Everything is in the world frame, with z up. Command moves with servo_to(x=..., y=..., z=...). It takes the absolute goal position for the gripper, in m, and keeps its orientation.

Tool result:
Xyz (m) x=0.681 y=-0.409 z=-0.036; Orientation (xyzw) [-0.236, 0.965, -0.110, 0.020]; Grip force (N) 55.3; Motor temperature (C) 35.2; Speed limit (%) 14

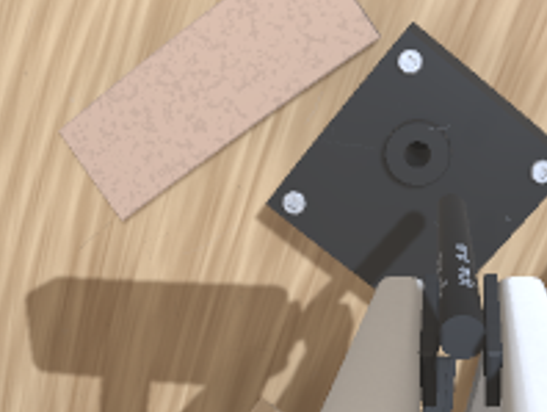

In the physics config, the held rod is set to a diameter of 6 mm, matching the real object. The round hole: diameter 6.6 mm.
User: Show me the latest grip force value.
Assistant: 55.3 N

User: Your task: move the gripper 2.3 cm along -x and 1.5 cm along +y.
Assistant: servo_to(x=0.658, y=-0.394, z=-0.036)
